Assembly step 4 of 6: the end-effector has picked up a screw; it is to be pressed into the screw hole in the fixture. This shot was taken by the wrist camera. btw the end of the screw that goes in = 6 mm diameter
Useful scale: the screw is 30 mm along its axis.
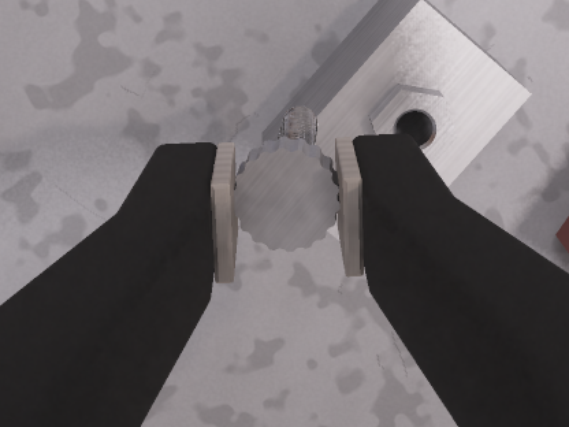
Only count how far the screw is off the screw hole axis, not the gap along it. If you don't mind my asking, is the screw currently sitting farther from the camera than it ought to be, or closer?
closer
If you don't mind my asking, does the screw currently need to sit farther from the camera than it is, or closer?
farther
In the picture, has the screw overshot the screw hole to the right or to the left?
It has overshot to the left.
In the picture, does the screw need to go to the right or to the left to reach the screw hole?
It needs to go to the right.
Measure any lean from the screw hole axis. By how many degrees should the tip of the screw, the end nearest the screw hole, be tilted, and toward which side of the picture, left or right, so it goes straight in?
6.1° to the left
